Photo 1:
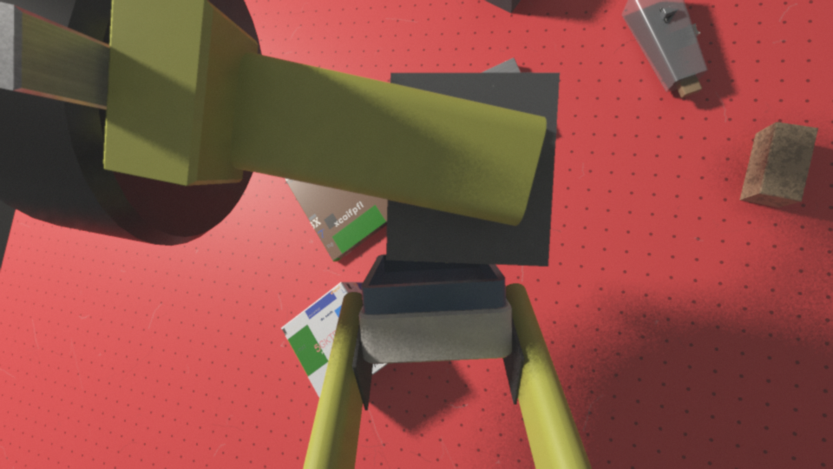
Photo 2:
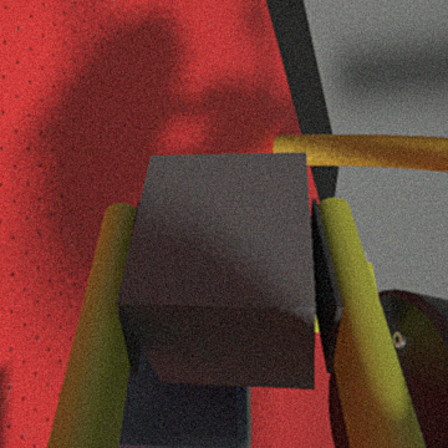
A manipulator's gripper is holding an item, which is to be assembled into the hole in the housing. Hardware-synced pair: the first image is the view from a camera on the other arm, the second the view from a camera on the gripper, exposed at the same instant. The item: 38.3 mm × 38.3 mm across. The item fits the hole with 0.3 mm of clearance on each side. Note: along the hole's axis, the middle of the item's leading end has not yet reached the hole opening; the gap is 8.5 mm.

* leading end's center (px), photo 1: (461, 253)
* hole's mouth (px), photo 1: (431, 265)
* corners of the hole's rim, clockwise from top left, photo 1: (383, 255), (478, 249), (498, 278), (368, 285)
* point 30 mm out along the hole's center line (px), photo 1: (426, 179)
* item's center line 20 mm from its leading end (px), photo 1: (464, 183)
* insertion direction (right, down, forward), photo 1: [0.07, 0.98, 0.17]
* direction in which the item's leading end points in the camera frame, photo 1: [-0.03, 1.00, 0.08]
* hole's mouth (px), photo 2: (167, 353)
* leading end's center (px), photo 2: (240, 311)
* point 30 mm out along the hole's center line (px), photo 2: (154, 315)
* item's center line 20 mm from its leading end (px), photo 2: (232, 275)
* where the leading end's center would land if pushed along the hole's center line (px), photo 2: (240, 321)
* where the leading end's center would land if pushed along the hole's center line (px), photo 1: (463, 281)
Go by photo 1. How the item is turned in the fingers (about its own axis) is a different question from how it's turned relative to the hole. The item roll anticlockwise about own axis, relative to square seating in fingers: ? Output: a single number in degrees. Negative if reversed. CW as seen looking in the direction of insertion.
-5
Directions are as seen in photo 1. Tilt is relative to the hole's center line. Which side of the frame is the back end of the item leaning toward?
Right
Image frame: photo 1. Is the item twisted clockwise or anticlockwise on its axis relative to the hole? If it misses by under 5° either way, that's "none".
none
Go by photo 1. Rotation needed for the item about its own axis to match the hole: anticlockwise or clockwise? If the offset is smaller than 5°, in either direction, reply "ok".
ok
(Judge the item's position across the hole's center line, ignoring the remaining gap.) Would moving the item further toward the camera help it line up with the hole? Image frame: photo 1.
No
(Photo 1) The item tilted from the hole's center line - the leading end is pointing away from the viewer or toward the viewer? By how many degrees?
6° toward
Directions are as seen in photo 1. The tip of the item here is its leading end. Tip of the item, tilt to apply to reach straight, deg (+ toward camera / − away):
-6°
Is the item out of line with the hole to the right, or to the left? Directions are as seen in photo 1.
right
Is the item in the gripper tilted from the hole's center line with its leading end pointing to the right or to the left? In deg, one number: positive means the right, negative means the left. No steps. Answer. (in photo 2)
5
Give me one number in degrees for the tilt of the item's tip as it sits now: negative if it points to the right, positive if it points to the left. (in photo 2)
-5°
